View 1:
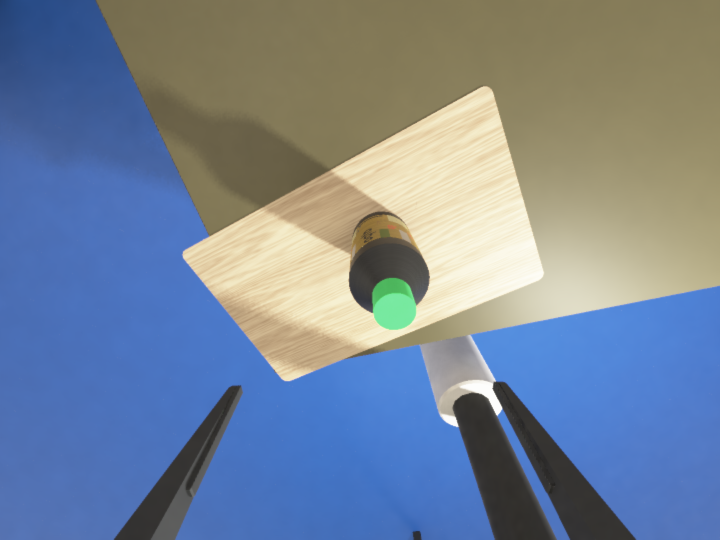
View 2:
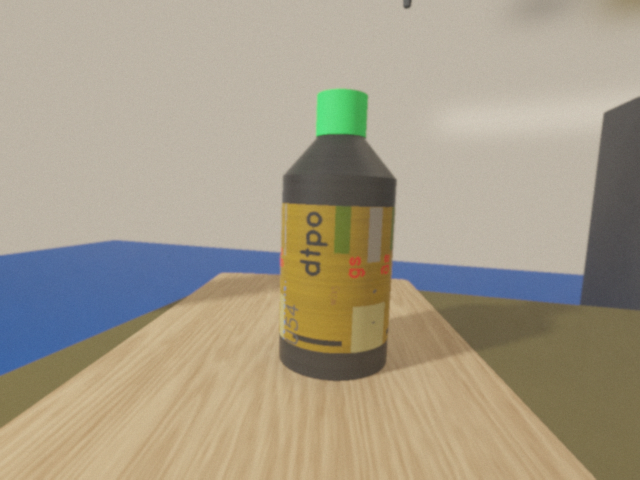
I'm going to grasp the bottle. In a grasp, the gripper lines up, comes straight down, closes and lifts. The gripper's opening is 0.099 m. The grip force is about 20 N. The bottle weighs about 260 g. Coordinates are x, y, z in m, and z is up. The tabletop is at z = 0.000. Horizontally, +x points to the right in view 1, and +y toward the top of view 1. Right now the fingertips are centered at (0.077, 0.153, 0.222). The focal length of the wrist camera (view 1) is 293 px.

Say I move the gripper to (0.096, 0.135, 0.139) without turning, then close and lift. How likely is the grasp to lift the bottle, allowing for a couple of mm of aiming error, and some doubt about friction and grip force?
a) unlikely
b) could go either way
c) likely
b

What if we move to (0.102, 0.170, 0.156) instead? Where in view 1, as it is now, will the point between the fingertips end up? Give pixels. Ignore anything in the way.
(407, 276)

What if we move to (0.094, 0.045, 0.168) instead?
(387, 441)

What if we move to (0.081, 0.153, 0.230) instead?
(378, 403)

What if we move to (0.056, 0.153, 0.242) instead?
(305, 431)
